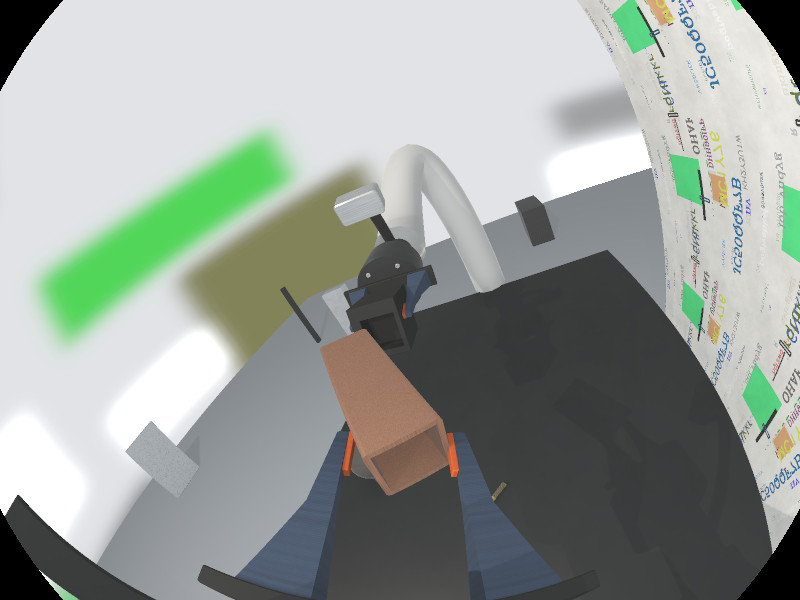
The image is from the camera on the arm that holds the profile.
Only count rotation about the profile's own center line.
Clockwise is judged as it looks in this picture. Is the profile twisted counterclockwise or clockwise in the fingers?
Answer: counterclockwise
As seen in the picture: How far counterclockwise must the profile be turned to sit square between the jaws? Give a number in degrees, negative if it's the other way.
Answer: -17
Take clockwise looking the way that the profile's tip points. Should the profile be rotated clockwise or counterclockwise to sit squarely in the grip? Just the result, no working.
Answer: clockwise
